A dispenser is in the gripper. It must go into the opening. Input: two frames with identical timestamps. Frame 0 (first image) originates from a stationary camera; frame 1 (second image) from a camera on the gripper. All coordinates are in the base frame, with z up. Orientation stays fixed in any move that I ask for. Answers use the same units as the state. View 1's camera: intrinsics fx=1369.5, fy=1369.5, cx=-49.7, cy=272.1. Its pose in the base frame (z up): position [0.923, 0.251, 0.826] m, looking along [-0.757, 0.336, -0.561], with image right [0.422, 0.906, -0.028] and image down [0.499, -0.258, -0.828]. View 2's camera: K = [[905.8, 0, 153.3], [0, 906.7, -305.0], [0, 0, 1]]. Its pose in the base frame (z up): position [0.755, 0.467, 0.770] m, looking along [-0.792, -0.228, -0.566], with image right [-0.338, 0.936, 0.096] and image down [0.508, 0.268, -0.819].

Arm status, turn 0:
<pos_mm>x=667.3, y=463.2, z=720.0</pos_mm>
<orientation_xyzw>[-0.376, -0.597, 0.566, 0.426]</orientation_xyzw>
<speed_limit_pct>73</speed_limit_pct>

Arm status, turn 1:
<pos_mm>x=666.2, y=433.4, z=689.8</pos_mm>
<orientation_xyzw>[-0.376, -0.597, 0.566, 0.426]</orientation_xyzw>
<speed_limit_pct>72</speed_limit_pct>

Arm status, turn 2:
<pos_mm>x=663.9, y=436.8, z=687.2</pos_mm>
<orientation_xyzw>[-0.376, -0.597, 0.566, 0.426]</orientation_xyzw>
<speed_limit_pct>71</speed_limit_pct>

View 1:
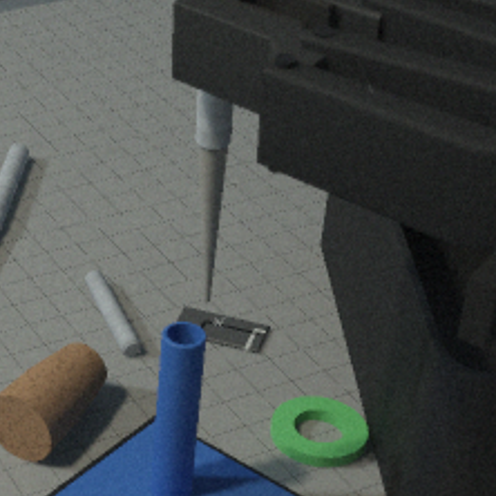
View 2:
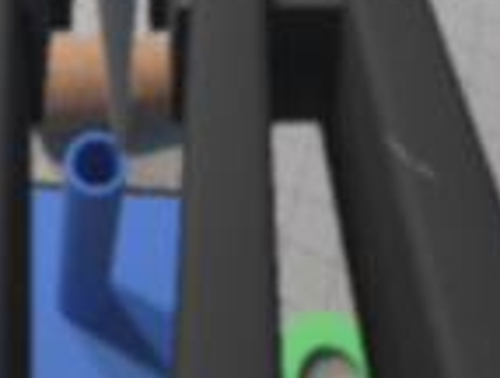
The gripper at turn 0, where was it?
x=667.3, y=463.2, z=720.0

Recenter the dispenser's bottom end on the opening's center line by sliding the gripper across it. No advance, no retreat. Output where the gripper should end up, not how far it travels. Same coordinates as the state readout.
x=661.3, y=431.8, z=687.2

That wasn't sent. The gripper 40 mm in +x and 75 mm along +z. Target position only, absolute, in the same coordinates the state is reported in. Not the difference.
x=703.9, y=436.8, z=762.2
